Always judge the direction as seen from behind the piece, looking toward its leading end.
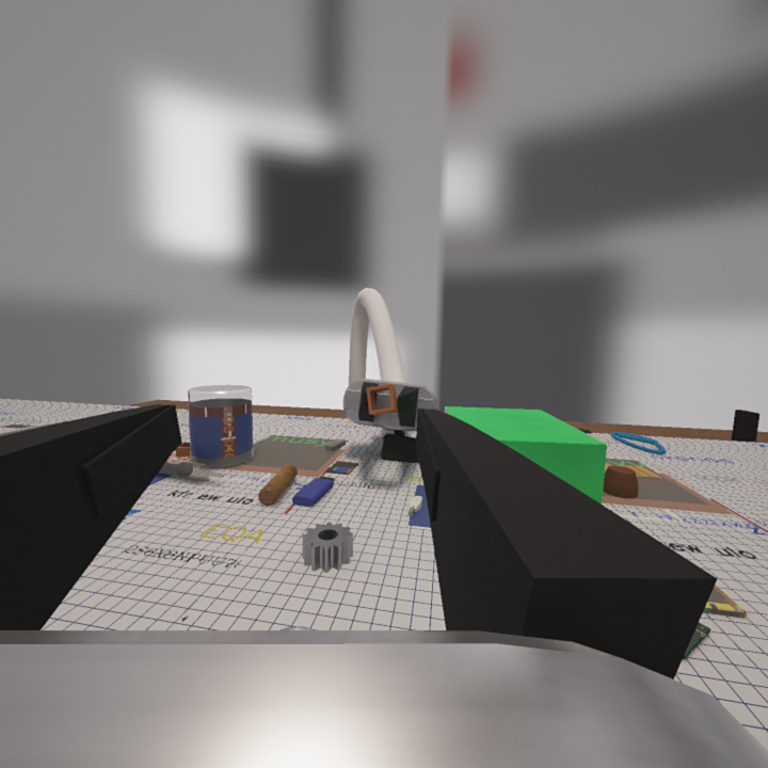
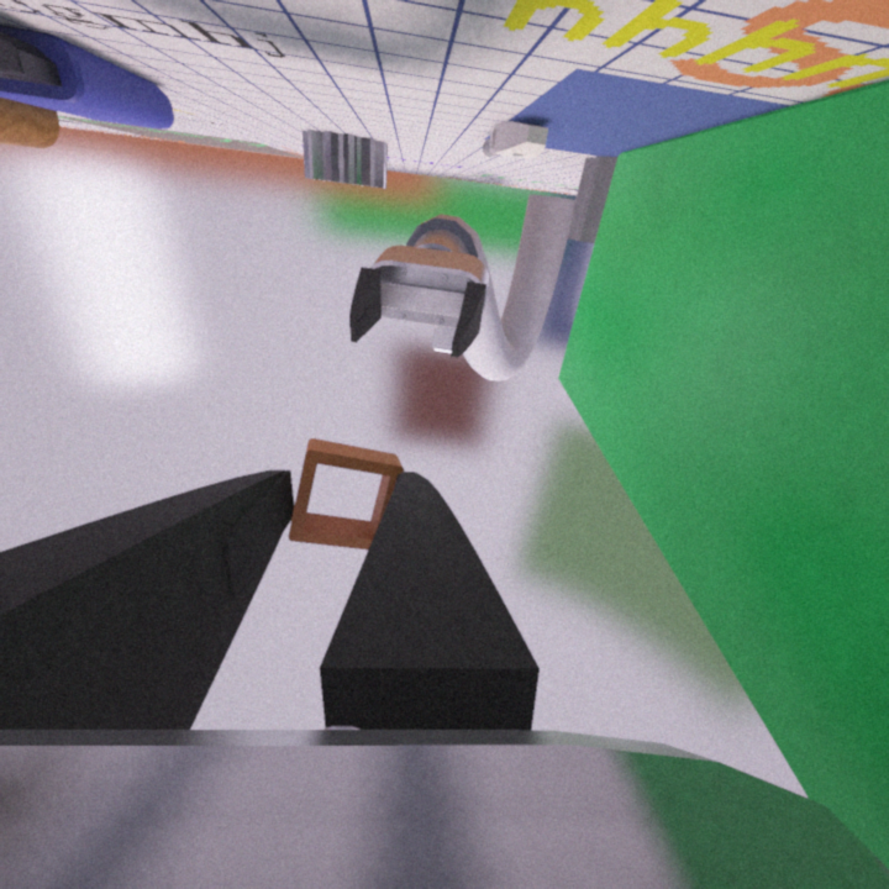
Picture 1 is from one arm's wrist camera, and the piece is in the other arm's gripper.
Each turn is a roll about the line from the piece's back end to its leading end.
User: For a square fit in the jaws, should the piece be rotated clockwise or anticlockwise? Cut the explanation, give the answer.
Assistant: anticlockwise
